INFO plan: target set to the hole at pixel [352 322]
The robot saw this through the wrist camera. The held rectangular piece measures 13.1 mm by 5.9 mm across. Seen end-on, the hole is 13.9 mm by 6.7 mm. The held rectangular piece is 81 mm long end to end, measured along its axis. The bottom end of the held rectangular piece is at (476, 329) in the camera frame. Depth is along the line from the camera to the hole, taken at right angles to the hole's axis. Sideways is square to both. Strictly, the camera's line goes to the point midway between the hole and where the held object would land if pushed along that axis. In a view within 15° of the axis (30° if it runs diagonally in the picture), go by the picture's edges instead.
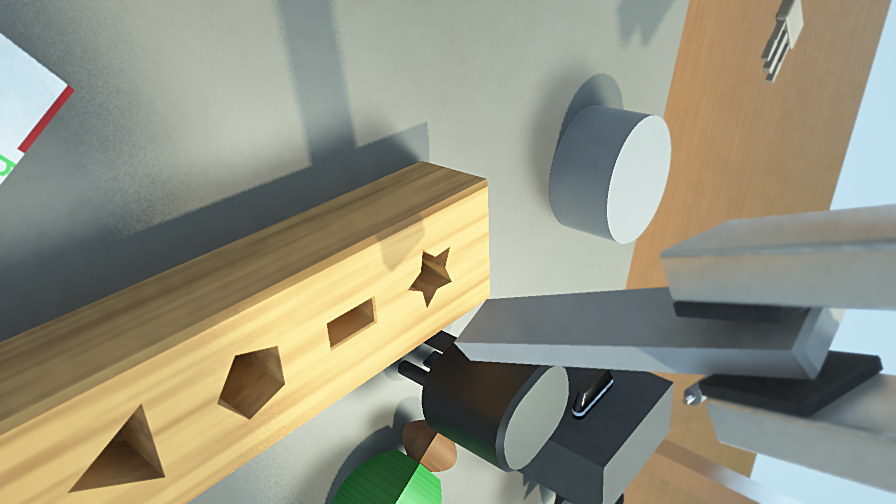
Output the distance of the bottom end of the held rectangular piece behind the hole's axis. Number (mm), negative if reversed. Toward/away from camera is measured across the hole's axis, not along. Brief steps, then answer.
Tip at (476, 329), hole at (352, 322)
Gap along the axis ≈ 24.2 mm
Pushed straight in, it lands at (400, 295)
Its miss has a component of 30.6 px away from the viewer
Scale that way ≈ 2.71 px/mm
Offset = 30.6 / 2.71 = 11.3 mm
=> 11.3

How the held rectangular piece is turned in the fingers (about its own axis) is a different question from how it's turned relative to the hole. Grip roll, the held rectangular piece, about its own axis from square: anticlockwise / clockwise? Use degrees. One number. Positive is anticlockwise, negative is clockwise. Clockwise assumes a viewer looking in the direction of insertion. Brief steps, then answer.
Across its tip, its midline runs from (462, 348) to (490, 311)
Square in the fingers, that would run from (456, 339) to (495, 319)
So it's rolled about 25° anticlockwise
=> 25

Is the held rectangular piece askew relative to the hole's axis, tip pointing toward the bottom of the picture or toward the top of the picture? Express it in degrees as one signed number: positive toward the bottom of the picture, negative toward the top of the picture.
12

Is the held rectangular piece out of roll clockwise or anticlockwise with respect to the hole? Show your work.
Across its tip, its midline runs from (462, 348) to (490, 311)
Matched to the hole, that would run from (457, 340) to (494, 319)
So it's rolled about 23° anticlockwise
=> Anticlockwise

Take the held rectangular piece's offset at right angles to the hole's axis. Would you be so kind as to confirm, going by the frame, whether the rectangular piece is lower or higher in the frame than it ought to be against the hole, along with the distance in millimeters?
Higher, 10.6 mm

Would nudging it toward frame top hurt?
Yes

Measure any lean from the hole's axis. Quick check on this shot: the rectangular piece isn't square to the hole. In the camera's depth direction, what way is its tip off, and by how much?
Away from the camera, 27°

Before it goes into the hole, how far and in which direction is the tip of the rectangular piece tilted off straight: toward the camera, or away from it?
27° away from the camera

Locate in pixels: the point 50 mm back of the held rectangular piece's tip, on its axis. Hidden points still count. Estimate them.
(645, 328)

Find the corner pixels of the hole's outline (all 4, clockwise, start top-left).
(328, 324), (373, 297), (376, 321), (331, 348)

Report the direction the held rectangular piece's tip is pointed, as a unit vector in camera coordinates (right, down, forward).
[-0.53, 0.09, 0.84]

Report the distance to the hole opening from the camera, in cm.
16.5 cm

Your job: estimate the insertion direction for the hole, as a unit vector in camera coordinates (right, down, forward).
[-0.76, -0.28, 0.59]

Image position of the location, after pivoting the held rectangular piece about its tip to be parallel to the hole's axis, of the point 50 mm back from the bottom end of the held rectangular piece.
(687, 423)

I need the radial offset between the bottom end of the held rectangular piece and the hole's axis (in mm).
15.5 mm
